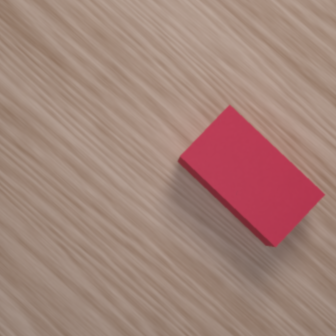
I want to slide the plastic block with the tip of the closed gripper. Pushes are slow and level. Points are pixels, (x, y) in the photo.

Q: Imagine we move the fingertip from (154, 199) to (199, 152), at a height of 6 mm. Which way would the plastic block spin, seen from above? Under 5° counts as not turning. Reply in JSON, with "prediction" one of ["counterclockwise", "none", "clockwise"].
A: {"prediction": "clockwise"}
